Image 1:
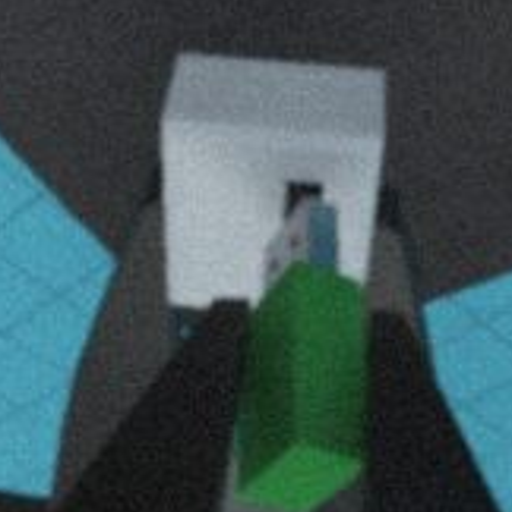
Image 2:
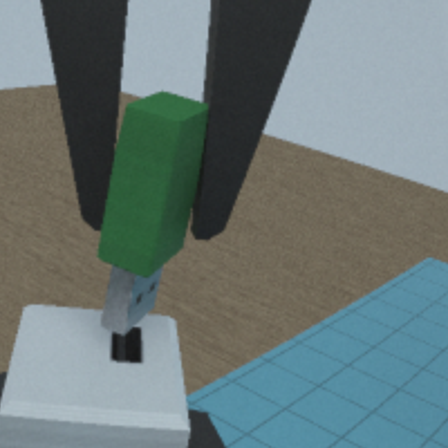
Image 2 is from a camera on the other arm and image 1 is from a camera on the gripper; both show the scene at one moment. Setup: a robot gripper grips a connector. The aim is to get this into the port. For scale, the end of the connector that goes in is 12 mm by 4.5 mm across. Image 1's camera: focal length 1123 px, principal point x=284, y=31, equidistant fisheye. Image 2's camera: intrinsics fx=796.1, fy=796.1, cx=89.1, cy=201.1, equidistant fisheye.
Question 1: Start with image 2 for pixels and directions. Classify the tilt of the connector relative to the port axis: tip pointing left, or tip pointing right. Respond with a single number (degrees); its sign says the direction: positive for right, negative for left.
-5
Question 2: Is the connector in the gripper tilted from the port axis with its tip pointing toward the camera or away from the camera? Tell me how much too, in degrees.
away, 3°
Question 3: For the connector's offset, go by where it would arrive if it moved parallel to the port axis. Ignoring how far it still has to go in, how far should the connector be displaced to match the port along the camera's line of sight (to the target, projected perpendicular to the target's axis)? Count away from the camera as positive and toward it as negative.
-2.0 mm
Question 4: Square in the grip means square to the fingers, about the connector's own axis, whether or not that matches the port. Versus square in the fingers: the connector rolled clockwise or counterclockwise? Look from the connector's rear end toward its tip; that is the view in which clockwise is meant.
clockwise
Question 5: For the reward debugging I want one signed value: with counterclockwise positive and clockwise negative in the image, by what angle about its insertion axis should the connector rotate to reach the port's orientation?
26°
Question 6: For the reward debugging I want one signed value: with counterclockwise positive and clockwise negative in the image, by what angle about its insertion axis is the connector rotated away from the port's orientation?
-26°
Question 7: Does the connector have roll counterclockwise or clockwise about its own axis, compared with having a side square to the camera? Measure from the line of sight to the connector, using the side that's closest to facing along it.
clockwise
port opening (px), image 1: x=303, y=217
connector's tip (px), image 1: x=299, y=226
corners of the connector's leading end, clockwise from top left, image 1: x=307, y=193, x=338, y=205, x=292, y=258, x=262, y=247
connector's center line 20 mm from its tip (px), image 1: x=300, y=353
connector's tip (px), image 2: x=127, y=317
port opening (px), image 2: x=127, y=343
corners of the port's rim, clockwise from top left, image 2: x=112, y=325, x=140, y=327, x=142, y=363, x=112, y=361
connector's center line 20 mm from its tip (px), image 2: x=149, y=209
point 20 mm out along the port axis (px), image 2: x=139, y=233
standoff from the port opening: 4.0 mm
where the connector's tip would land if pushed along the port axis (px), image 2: x=125, y=337
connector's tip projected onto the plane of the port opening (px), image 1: x=302, y=206
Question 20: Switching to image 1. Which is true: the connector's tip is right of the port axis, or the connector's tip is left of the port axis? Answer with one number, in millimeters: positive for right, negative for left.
-0.3
